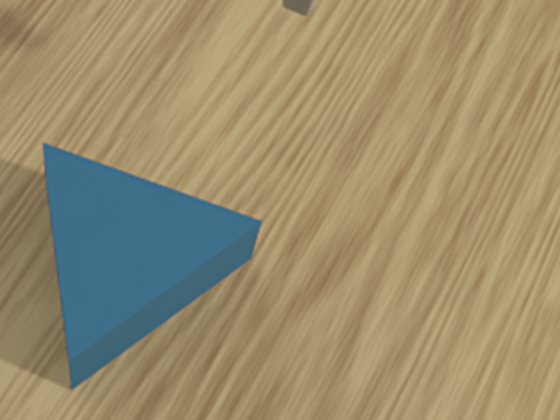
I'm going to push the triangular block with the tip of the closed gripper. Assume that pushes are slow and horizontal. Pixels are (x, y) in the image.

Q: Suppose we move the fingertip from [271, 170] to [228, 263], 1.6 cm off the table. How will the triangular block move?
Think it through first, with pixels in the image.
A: In the image, it goes mostly down.
The center of mass is at [123, 256]. Projected to the push's height, it's at [124, 250].
The push's line passes right of the center of mass.
Pushing down, right of the center of mass, turns it clockwise.
Answer: It slides, and turns clockwise by about 20° (seen from above).
